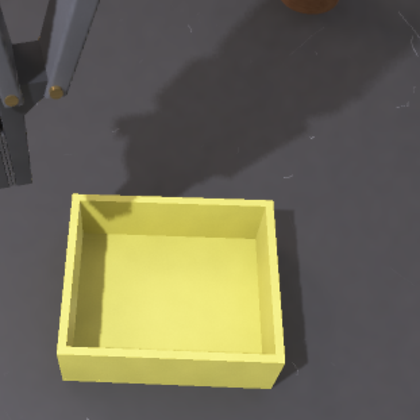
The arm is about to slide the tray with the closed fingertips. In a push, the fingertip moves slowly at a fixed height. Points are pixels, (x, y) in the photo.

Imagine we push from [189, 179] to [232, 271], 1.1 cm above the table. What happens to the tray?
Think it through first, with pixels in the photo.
In the photo, it goes mostly down.
The center of mass is at [168, 293].
The push's line passes right of the center of mass.
Pushing down, right of the center of mass, turns it clockwise.
Answer: It slides, and turns clockwise by about 25° (seen from above).
